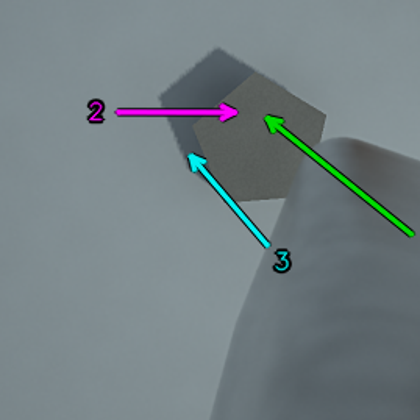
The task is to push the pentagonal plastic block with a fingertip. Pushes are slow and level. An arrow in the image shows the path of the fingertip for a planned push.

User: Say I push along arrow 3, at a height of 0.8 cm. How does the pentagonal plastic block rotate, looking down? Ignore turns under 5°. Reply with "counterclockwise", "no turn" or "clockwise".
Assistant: clockwise
